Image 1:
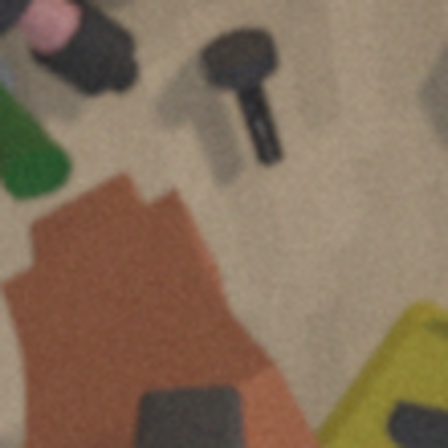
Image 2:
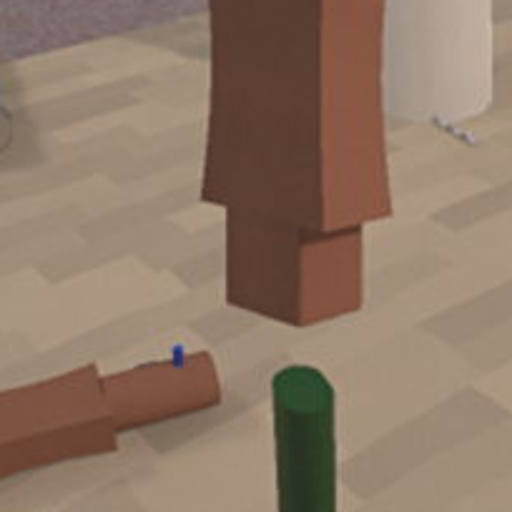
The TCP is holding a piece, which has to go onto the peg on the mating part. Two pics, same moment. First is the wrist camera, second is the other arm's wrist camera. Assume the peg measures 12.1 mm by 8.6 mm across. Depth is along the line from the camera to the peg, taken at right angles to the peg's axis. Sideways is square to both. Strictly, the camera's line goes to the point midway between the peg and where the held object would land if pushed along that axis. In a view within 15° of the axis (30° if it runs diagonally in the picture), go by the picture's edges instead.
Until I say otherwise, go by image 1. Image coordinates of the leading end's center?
(96, 231)

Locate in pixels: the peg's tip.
(38, 174)

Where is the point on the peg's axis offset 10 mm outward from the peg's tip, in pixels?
(60, 201)

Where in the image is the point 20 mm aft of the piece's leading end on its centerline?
(115, 293)

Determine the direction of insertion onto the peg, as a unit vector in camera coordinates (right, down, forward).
[-0.51, -0.56, 0.65]

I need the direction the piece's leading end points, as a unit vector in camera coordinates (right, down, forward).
[-0.26, -0.51, 0.82]

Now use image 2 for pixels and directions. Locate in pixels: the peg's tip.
(303, 388)

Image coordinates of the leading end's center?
(293, 306)

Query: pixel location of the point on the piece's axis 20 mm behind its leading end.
(294, 174)

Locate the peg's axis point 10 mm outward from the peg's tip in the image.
(301, 337)

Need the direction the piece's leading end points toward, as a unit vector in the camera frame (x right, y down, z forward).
[-0.01, 0.99, 0.17]

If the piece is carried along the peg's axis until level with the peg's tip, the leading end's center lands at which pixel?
(297, 400)

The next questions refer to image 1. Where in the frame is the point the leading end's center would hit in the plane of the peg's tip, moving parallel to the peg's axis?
(53, 181)

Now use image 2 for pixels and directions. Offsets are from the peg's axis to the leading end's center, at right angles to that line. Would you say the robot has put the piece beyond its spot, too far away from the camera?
No

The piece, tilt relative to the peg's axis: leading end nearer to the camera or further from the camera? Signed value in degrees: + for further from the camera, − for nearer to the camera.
-17

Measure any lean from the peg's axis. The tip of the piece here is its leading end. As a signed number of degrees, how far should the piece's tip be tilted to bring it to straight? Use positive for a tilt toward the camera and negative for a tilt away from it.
-17°

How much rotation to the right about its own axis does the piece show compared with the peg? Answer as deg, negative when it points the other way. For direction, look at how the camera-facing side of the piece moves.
19

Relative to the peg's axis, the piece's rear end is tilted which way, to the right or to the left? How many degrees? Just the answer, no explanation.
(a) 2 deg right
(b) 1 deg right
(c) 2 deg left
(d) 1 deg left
a

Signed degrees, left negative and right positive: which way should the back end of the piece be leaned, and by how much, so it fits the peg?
-2°

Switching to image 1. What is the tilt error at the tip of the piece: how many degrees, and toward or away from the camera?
15° away from the camera

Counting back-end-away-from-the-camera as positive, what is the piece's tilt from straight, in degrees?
-15 degrees
